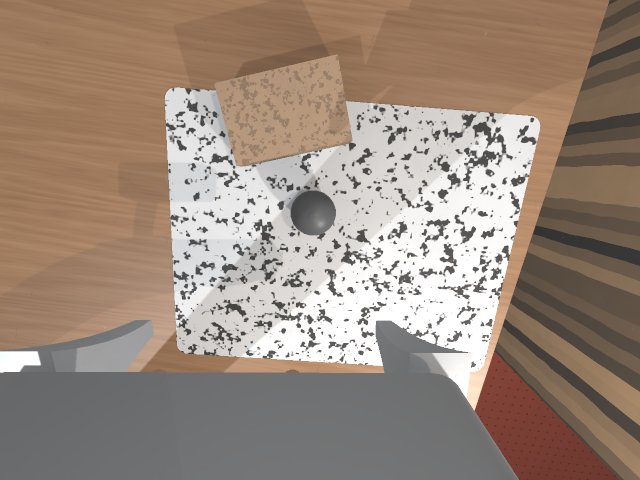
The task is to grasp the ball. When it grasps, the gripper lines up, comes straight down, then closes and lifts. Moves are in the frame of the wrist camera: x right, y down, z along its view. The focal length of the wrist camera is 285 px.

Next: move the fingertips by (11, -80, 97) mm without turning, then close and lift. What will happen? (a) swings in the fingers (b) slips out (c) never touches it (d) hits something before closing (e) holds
c
